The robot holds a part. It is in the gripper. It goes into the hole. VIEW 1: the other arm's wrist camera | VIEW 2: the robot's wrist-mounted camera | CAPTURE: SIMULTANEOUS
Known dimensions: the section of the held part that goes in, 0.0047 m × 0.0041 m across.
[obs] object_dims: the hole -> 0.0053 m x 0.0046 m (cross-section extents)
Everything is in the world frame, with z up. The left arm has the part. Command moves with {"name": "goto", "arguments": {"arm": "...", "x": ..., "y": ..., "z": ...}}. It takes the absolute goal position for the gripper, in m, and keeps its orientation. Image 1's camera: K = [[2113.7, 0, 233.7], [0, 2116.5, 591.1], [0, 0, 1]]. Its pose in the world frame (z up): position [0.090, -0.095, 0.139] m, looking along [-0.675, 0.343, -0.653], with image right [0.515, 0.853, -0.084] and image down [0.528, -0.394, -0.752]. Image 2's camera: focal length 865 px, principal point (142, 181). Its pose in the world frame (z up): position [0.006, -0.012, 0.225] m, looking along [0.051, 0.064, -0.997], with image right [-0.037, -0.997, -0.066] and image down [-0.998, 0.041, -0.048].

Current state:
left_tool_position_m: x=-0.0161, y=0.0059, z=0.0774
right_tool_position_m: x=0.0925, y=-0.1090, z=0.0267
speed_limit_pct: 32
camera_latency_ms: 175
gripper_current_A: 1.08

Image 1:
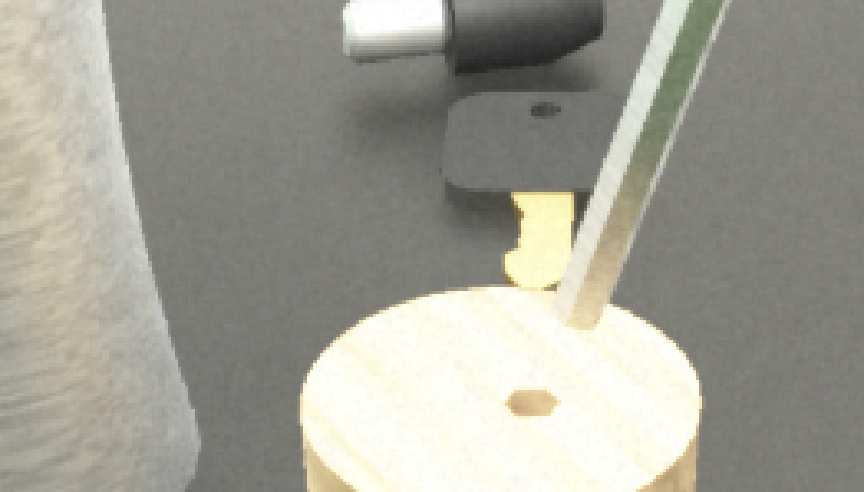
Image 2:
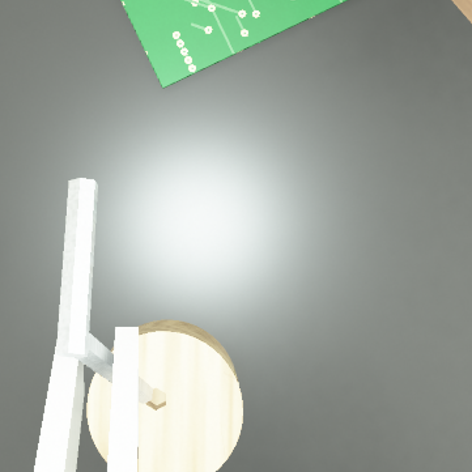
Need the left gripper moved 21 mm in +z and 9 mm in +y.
{"name": "goto", "arguments": {"arm": "left", "x": -0.0161, "y": 0.0149, "z": 0.0984}}

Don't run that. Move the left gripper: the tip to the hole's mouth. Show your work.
Now at x=-0.0161, y=0.0059, z=0.0774
Move by x=-0.0033, y=-0.0021, z=-0.0103
x: -0.0161 - 0.0033 = -0.0194
y: 0.0059 - 0.0021 = 0.0038
z: 0.0774 - 0.0103 = 0.0671
=> {"name": "goto", "arguments": {"arm": "left", "x": -0.0194, "y": 0.0038, "z": 0.0671}}
